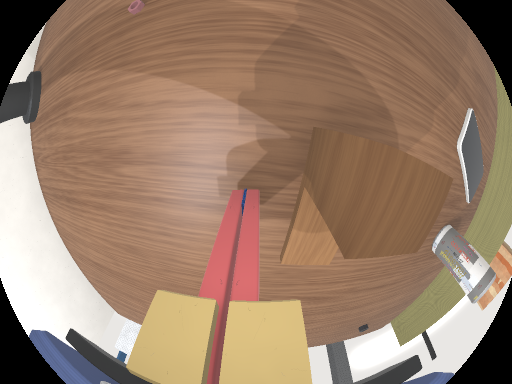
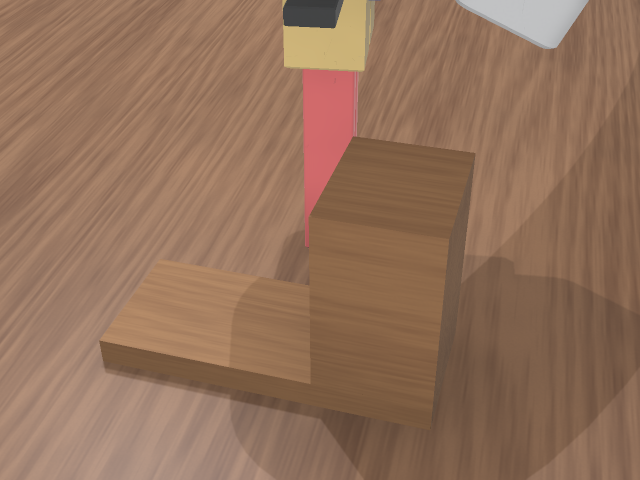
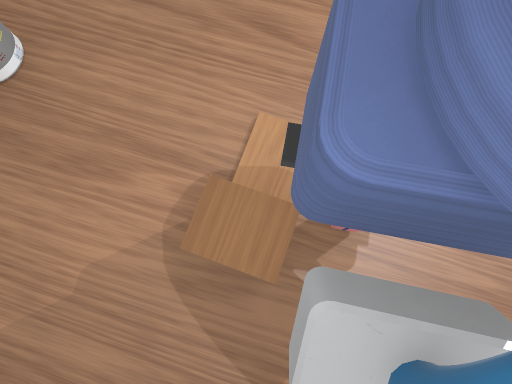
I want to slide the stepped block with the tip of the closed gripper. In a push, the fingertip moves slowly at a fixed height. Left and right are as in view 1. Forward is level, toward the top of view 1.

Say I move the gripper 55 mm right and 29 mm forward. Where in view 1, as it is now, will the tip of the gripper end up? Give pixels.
(327, 163)

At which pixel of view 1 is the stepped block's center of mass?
(354, 193)

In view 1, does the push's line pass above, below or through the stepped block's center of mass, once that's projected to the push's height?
Above it

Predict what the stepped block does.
It slides, and turns clockwise by about 10° (seen from above).

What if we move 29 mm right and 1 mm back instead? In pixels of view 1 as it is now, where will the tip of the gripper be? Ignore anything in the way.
(287, 202)

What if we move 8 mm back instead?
(246, 209)
